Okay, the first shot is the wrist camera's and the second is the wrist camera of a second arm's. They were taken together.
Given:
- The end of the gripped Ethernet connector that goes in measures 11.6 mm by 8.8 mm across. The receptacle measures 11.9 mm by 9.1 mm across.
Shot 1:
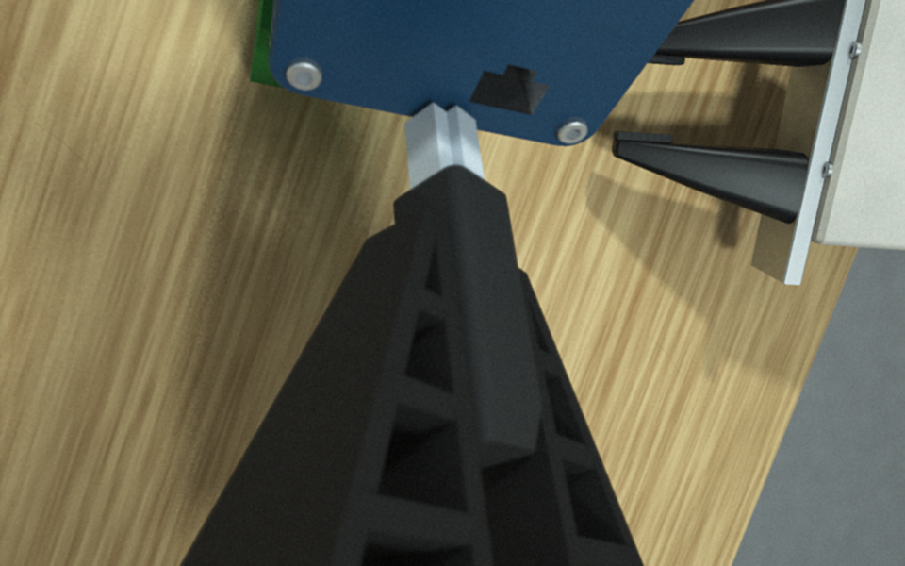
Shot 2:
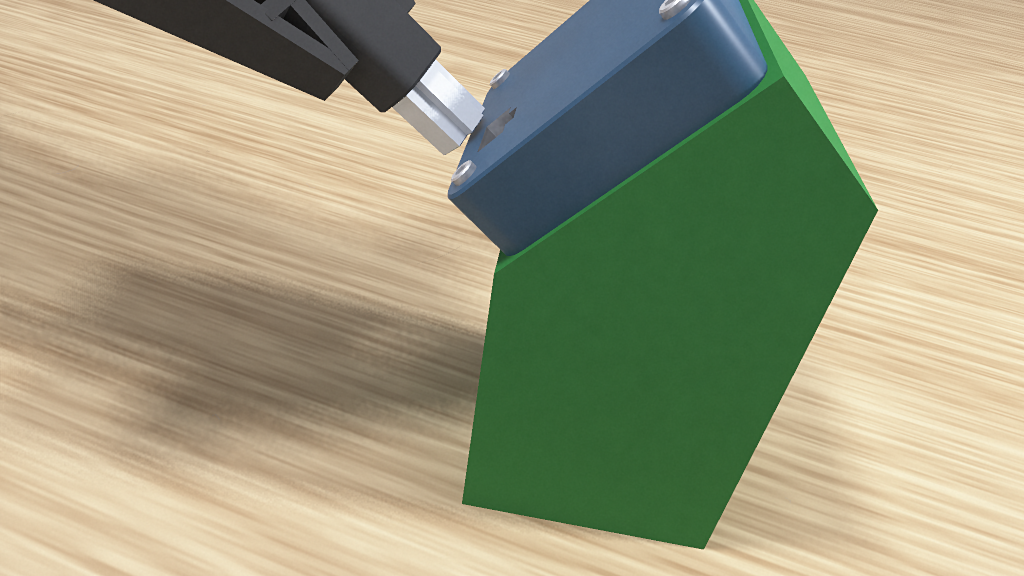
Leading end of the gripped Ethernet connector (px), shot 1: (441, 128)
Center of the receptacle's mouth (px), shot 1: (508, 93)
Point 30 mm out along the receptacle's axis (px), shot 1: (536, 241)
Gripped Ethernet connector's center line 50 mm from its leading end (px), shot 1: (474, 406)
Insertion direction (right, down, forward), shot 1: [-0.09, -0.86, 0.51]
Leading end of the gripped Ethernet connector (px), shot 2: (465, 132)
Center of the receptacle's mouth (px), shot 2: (494, 129)
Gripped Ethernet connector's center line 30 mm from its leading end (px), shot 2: (355, 27)
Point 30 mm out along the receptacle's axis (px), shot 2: (383, 10)
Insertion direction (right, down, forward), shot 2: [0.67, 0.64, 0.37]
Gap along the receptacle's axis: 1.3 mm
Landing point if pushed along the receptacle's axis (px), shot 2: (469, 137)
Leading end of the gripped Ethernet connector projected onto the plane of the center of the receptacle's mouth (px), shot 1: (441, 122)
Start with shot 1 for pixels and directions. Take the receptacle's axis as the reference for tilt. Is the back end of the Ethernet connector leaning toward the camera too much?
No
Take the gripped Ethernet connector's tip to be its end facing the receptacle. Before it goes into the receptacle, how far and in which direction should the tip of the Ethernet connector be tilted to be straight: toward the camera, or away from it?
2° away from the camera
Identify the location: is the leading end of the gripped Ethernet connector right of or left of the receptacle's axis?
Left
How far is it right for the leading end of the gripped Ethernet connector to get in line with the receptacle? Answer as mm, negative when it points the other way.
12.2
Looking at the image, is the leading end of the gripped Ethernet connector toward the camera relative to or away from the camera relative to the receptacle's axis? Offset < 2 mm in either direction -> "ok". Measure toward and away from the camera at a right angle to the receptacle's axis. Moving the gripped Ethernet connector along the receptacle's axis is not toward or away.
Away
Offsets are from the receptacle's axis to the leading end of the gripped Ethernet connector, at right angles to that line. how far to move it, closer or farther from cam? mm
closer, 4.0 mm
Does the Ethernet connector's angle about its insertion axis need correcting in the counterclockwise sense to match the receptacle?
Yes.
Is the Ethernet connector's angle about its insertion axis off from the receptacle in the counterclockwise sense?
No.
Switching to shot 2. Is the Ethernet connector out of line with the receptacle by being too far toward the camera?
No
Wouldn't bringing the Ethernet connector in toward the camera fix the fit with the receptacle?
Yes
